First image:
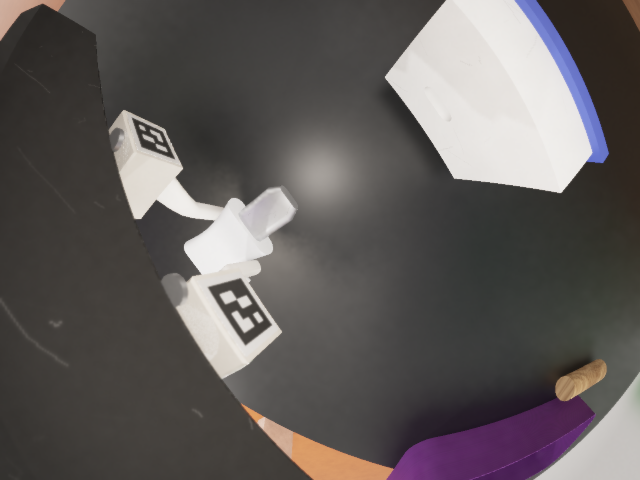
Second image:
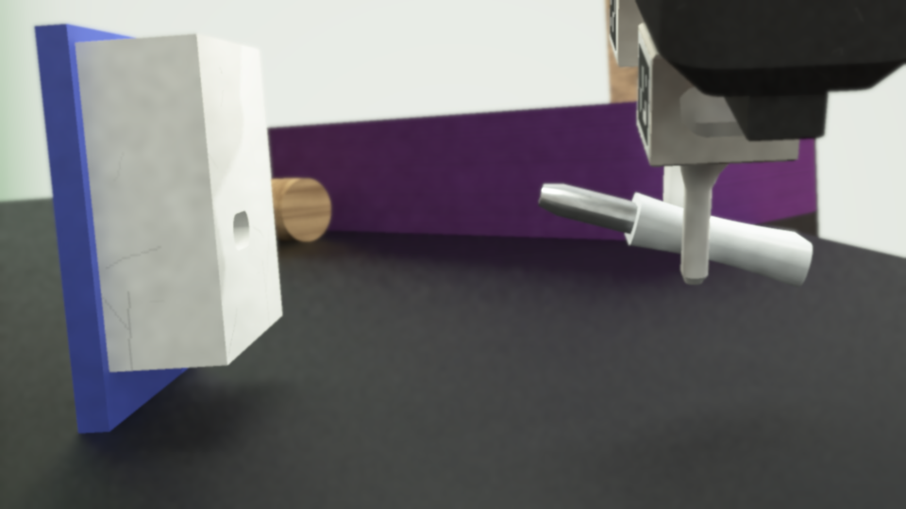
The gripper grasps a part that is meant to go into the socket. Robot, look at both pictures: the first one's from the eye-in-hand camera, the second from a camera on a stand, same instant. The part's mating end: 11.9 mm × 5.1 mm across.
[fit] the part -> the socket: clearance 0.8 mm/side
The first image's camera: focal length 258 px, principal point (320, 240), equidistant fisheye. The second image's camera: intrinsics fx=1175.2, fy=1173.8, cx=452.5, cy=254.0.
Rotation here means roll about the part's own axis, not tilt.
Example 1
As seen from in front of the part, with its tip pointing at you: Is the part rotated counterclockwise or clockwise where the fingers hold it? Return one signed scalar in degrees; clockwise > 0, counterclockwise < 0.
-17
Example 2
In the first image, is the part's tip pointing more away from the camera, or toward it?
toward
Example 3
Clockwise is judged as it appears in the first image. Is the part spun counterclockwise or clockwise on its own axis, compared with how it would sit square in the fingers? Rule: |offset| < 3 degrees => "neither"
counterclockwise
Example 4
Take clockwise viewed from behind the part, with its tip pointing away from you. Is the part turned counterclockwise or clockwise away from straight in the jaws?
clockwise
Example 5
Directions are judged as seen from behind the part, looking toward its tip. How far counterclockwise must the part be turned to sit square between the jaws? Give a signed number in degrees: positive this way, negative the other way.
+17
